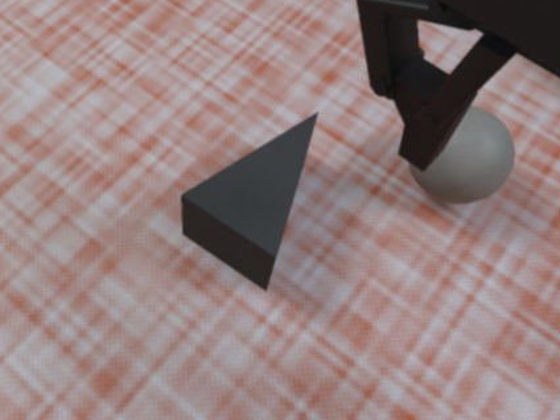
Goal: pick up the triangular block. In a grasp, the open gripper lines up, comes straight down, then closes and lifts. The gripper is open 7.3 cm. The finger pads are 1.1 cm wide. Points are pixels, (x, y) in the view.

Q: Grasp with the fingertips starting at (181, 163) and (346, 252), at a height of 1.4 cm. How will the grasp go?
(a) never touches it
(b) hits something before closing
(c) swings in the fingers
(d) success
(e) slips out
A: d
